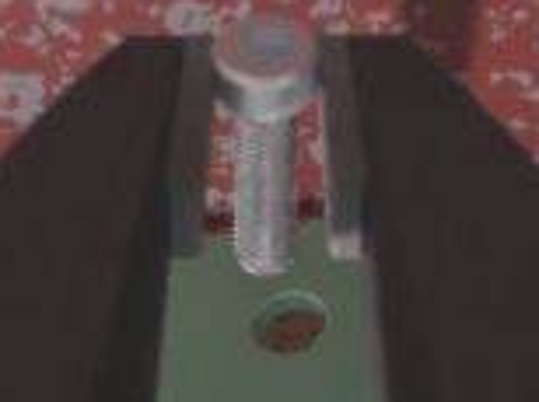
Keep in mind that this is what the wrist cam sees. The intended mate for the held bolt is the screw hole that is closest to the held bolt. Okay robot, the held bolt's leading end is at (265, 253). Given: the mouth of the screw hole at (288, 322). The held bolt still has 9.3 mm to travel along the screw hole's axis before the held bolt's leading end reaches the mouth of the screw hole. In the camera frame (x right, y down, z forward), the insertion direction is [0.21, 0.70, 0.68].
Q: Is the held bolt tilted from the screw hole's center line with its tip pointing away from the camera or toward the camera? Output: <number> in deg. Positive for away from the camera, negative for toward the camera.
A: 4

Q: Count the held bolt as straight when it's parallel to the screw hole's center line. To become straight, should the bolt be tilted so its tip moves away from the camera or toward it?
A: It should be tilted so its tip moves toward the camera.

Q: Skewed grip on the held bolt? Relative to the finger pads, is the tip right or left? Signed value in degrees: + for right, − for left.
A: 0

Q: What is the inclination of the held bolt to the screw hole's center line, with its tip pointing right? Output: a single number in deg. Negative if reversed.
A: -11

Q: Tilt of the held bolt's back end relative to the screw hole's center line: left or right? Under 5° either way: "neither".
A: Right

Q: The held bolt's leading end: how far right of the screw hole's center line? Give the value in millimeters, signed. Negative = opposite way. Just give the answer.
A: 0.0
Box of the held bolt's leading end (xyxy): [236, 230, 295, 276]
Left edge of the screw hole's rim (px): (254, 333)
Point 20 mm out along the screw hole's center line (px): (237, 163)
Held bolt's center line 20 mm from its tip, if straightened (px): (208, 76)
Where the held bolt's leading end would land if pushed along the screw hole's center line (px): (288, 322)
